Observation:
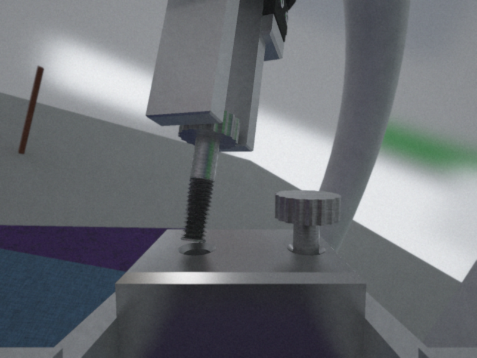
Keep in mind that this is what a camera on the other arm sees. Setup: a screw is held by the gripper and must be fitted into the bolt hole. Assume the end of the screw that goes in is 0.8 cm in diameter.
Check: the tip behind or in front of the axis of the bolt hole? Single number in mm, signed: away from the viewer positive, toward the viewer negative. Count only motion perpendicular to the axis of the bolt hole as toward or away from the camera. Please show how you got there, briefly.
Tip at [193, 240], bolt hole at [197, 248]
Gap along the axis ≈ 2.8 mm
Pushed straight in, it lands at [193, 250]
Its miss has a component of 1.3 px toward the viewer
Scale that way ≈ 1.14 px/mm
Offset = 1.3 / 1.14 = 1.1 mm
Answer: -1.1

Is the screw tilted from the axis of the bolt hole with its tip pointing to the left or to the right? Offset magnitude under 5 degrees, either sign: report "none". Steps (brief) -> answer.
Tip at [193, 240]
30 mm back along its center line: [207, 145]
If it were straight, that would be at [191, 139]
The difference has a component of 16.2 px to the right
At about 3.32 px/mm, that's 16.2 / 3.32 = 4.9 mm
Its back end leans asin(4.9 / 30) = 9° that way, so its tip points to the left
Answer: Left

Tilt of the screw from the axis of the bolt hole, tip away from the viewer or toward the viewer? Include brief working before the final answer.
If it were straight, the screw would be seen about 72° from end-on
It's seen about 87° from end-on
Its back end leans 87 - 72 = 15° away from the viewer, so its tip points toward the viewer
Answer: Toward
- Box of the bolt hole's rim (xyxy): [183, 244, 210, 253]
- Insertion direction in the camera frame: [0.00, 1.00, 0.09]
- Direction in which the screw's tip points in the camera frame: [-0.12, 0.97, -0.19]
